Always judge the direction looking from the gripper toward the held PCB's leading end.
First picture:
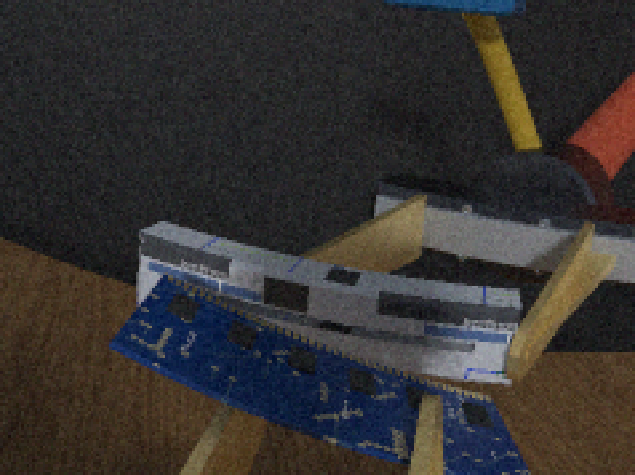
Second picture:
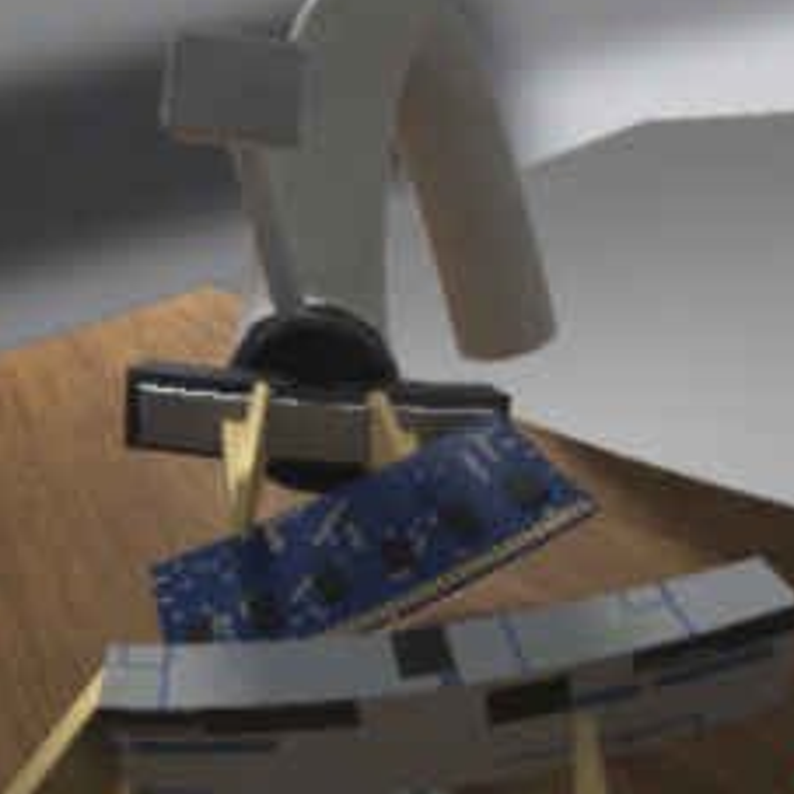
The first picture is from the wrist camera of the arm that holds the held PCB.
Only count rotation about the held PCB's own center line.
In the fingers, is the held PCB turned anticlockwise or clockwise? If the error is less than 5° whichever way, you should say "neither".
Clockwise
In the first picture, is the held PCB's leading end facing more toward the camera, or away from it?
Away
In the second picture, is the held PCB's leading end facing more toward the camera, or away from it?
Toward
